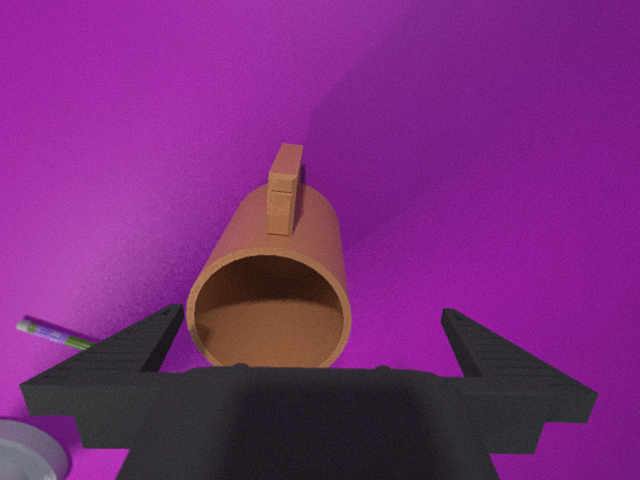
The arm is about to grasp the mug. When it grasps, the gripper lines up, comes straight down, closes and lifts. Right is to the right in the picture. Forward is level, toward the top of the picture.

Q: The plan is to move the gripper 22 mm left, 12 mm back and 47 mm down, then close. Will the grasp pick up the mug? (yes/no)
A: yes

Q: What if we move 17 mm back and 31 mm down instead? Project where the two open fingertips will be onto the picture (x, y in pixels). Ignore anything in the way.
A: [209, 305] and [417, 308]
